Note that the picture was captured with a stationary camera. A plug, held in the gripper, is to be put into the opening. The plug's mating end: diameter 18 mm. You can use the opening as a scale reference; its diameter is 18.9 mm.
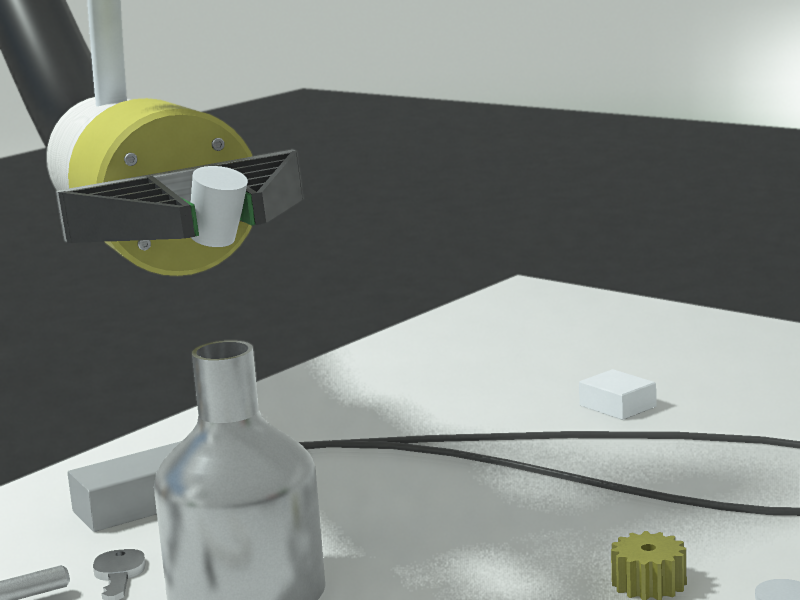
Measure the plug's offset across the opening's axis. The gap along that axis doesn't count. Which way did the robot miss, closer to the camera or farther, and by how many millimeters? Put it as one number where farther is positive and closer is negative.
-2.0 mm

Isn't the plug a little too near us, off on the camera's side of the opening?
Yes

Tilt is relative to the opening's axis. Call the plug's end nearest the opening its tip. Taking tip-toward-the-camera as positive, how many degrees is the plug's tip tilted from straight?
-13 degrees

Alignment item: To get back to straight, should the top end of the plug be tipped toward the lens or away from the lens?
The top end should be tipped 13° away from the lens.

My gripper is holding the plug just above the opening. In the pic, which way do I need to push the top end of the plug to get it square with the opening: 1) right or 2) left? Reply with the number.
2
